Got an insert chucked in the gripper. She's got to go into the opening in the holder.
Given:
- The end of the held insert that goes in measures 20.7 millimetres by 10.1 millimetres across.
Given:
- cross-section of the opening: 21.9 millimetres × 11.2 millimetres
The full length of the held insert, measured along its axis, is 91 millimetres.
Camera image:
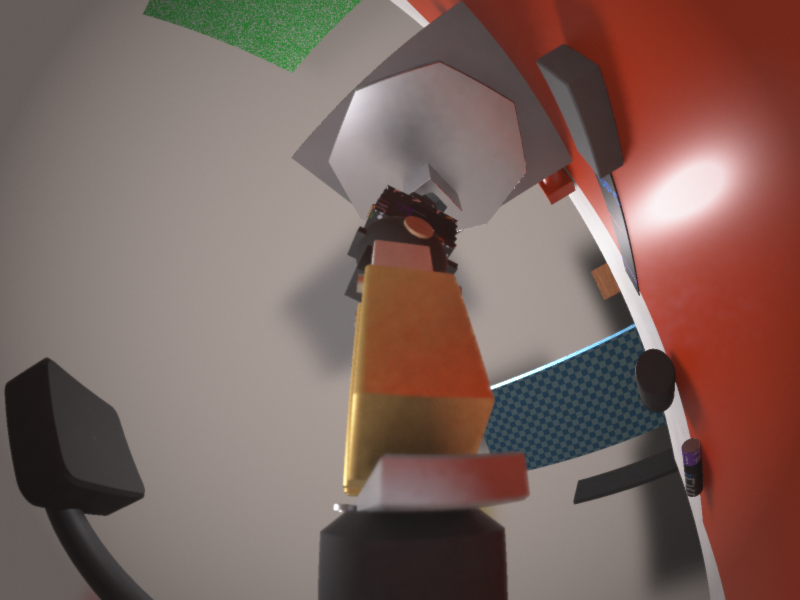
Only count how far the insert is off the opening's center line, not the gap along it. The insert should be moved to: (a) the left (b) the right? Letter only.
b

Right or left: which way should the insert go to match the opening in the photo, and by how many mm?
Right, 8.1 mm

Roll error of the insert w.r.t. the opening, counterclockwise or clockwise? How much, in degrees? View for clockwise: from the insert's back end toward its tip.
23 degrees counterclockwise

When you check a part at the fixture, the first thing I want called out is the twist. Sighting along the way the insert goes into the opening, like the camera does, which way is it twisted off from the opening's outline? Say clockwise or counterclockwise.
counterclockwise

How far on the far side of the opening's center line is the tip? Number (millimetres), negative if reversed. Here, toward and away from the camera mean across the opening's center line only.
-8.9

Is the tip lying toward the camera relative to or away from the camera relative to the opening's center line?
toward

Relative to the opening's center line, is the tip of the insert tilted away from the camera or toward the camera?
away

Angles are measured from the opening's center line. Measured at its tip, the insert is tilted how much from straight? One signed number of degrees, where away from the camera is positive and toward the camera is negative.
+11°

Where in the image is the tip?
(420, 203)

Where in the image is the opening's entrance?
(433, 204)

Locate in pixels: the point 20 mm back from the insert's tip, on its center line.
(415, 216)

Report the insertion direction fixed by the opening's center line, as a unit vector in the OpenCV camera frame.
[0.00, -0.77, 0.64]

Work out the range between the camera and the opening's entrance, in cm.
20.4 cm

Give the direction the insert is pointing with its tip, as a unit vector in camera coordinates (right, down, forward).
[0.18, -0.64, 0.75]

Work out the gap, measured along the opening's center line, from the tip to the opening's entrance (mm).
9.9

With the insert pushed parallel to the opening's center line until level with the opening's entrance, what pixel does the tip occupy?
(419, 194)

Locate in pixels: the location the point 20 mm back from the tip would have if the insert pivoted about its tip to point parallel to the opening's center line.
(421, 222)
